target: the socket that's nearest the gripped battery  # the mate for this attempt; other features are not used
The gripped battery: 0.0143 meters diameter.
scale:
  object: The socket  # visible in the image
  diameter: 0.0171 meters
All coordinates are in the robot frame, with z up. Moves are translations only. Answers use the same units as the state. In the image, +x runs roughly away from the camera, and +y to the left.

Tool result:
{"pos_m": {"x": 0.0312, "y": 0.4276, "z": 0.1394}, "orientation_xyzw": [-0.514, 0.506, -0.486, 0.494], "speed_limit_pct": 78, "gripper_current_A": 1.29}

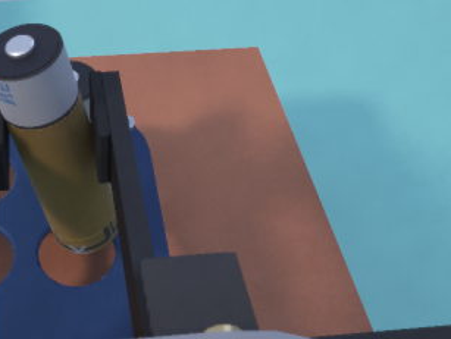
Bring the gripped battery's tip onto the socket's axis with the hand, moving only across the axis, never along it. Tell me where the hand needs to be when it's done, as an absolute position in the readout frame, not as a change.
{"x": 0.0336, "y": 0.4299, "z": 0.1394}
